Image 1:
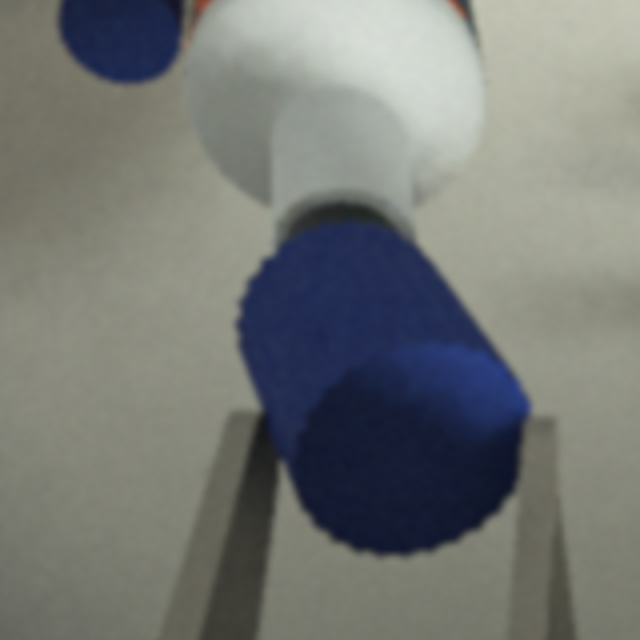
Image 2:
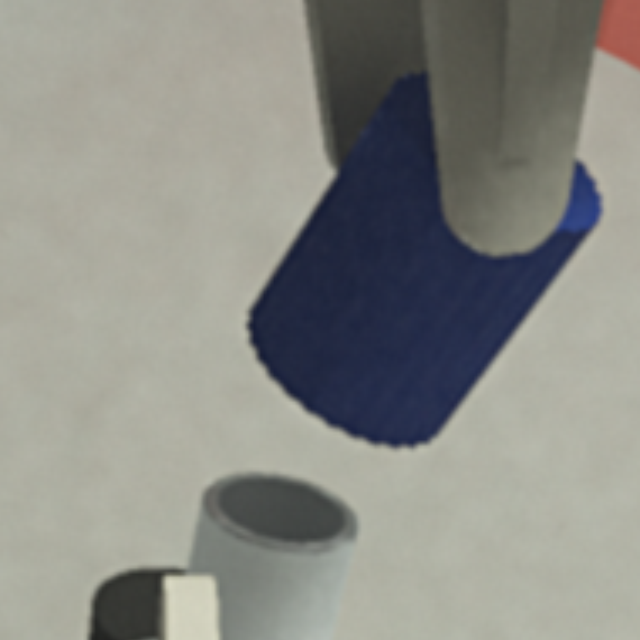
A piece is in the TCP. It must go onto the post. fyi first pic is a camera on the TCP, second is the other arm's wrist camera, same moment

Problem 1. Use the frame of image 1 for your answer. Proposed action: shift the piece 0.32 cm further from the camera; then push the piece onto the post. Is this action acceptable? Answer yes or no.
No. Tilt the piece's back end 13° to the left and 15° further from the camera, pivoting on its leading end. Then make that move, and push it straight on.

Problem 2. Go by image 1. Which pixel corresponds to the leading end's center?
(344, 322)

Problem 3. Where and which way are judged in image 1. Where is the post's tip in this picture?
(344, 248)

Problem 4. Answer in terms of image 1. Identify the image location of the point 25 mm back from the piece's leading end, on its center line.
(414, 448)

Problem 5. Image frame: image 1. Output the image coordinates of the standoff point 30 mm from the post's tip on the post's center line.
(352, 448)

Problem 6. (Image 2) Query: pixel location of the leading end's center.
(345, 368)

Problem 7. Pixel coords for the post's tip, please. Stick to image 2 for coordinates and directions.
(281, 509)

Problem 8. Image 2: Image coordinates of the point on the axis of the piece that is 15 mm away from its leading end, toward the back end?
(430, 247)

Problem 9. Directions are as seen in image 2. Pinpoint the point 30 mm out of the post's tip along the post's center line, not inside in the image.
(348, 223)

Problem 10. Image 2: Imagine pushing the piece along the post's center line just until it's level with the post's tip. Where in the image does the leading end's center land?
(311, 510)

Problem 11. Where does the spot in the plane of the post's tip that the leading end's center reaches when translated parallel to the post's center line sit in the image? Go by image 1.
(341, 225)

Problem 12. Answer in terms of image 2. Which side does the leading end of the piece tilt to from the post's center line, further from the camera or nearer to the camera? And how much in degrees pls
Further, 7°
